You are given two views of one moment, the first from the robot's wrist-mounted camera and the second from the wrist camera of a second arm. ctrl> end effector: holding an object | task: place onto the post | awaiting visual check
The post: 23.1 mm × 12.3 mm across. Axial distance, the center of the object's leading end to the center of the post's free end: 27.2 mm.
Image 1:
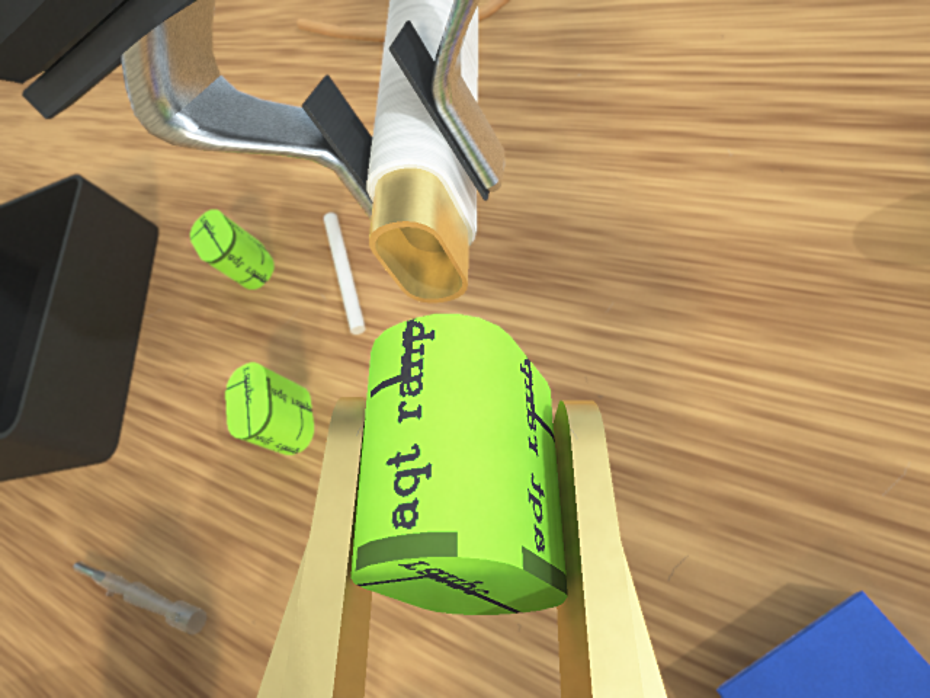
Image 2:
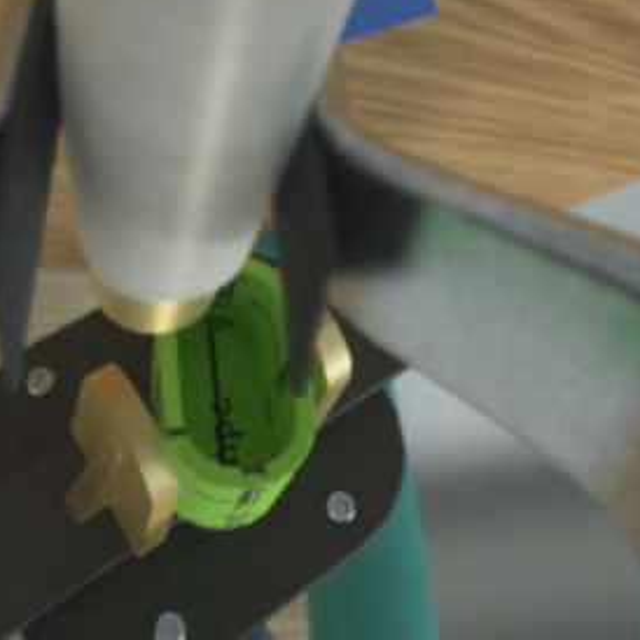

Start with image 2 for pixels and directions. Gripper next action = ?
Tilt the object's rear end 3 degrees left, pivoting on its leading end. Turn it 7 degrees clockwise, as seen from its rear end. Shift the object 14 mm left and 2 mm to the far side. Then slide it straight on.
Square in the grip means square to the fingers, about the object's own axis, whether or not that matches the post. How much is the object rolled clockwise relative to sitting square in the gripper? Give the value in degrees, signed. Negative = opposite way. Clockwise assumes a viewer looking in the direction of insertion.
-27
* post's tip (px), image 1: (420, 265)
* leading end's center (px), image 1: (465, 374)
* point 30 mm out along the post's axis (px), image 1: (410, 428)
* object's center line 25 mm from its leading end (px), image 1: (466, 566)
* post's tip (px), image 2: (144, 220)
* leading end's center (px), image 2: (234, 362)
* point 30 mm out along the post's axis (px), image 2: (128, 319)
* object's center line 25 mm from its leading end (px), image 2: (216, 417)
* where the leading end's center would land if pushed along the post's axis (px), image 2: (275, 281)
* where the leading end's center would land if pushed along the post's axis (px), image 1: (467, 219)
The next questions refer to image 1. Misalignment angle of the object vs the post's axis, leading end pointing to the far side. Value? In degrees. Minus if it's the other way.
+3
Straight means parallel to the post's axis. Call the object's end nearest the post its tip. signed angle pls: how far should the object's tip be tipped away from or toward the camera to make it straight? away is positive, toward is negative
-3°
